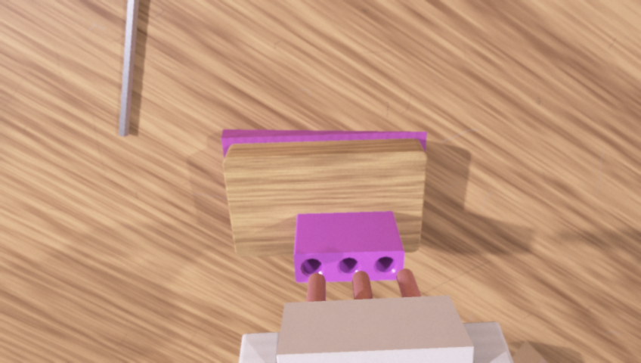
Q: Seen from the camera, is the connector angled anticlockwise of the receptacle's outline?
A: Yes

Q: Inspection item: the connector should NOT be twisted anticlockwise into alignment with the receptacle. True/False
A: True

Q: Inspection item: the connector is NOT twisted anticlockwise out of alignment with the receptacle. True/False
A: False

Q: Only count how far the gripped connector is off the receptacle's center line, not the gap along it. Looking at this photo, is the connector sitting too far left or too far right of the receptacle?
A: It's sitting too far right.

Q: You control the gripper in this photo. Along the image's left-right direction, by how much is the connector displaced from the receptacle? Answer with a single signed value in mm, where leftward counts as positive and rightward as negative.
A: -3 mm

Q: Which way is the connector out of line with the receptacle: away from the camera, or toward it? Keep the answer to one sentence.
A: It is out of line toward the camera.

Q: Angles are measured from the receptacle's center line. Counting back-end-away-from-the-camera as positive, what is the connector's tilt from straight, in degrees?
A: -10.3 degrees

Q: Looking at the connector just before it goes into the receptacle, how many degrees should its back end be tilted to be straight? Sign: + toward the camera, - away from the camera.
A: -10.3°

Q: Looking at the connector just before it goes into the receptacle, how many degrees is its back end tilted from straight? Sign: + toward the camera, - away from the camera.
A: +10.3°
